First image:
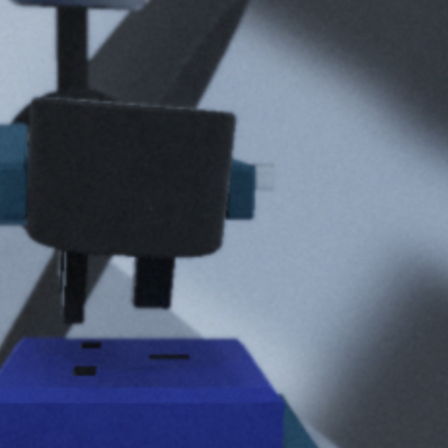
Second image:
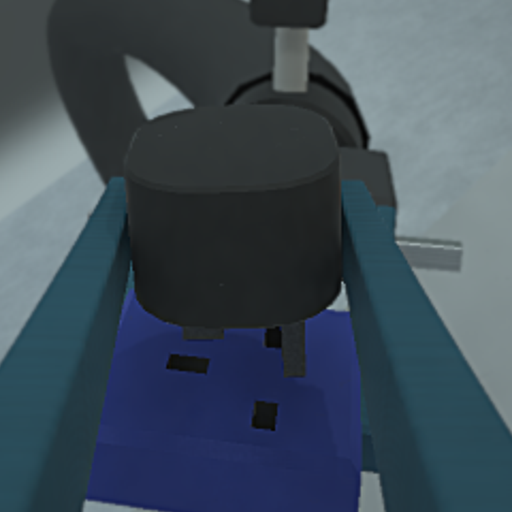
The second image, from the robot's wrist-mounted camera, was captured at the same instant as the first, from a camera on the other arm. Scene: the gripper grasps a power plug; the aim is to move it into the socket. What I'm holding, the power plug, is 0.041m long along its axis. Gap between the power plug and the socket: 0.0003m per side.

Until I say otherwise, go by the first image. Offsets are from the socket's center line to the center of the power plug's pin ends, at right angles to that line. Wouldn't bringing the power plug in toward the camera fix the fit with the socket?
Yes

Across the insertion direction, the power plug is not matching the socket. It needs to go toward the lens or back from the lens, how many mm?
Toward the lens, 1.9 mm.

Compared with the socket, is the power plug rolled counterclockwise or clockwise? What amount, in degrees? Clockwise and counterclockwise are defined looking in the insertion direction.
8 degrees counterclockwise

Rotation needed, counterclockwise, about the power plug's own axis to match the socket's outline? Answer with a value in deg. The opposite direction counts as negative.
-8

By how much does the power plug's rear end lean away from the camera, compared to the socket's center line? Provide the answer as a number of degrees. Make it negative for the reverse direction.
-6

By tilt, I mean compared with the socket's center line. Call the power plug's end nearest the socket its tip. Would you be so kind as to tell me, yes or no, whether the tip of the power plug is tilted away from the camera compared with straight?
Yes

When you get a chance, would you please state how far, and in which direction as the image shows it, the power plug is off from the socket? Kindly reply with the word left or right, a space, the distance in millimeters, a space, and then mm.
left 3.8 mm

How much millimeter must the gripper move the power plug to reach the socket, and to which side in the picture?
3.8 mm to the right

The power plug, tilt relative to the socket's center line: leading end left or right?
Left

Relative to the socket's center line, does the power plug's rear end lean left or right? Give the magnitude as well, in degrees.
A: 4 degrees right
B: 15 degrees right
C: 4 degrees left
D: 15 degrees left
A

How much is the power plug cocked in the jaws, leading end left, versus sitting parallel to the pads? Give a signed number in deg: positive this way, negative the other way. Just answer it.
3
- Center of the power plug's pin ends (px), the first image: (115, 305)
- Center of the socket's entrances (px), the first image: (133, 357)
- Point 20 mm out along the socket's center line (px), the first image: (133, 262)
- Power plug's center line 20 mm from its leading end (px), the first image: (122, 210)
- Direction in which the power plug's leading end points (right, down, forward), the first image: [-0.08, 0.96, 0.28]
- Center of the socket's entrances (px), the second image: (223, 368)
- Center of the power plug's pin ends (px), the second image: (241, 334)
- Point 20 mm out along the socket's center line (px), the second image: (224, 287)
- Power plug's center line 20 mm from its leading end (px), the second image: (237, 242)
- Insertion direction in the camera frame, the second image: [0.00, 0.92, 0.38]
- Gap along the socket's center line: 10.7 mm
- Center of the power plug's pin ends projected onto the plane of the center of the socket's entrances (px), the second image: (241, 376)
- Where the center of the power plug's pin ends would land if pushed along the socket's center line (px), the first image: (115, 354)
